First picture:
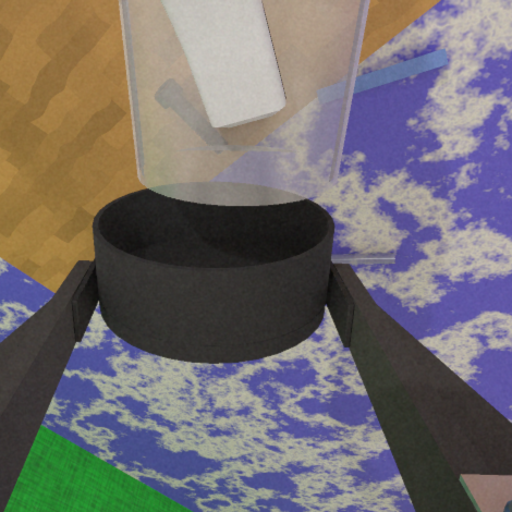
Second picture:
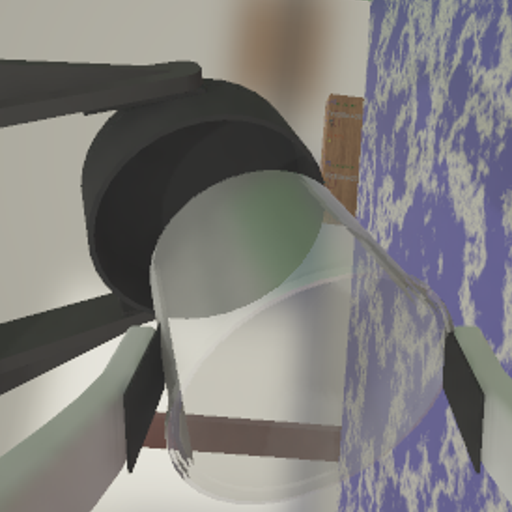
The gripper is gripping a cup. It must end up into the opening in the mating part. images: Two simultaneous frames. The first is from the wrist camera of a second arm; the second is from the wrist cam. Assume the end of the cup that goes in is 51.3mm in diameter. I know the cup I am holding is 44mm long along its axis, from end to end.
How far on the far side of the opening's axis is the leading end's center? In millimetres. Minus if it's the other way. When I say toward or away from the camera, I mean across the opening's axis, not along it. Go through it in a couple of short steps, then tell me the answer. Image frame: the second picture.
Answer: The second picture: leading end at (254, 259), opening at (214, 224)
The first picture: leading end at (236, 172), opening at (212, 217)
Let g be the gap along the axis, d the offset away from the second picture's camera, and s the offset to the right in the second picture
s ≈ 5.2 mm
In the second picture it looks 12.1 mm out along the axis: 0.6 g + 0.8 d - 0.02 s = 12.1
In the first picture it looks 11.9 mm out along the axis: 0.93 g + 0.1 d + 0.35 s = 11.9
Solving: g = 10.0 mm, d = 7.8 mm
Answer: 7.8
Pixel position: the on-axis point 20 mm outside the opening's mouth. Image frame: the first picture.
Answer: (213, 140)
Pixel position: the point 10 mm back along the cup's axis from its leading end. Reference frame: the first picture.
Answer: (237, 133)
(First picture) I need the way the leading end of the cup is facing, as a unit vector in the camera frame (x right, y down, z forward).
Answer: [0.01, 0.89, 0.46]
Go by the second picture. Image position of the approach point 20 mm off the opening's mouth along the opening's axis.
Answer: (235, 272)
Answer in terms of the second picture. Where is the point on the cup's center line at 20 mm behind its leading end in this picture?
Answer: (280, 313)
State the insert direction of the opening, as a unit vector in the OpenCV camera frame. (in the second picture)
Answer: [-0.36, -0.45, 0.82]
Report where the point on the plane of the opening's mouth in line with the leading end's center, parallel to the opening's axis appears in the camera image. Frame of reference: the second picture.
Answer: (243, 237)
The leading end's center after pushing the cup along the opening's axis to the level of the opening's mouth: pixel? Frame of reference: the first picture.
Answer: (235, 208)
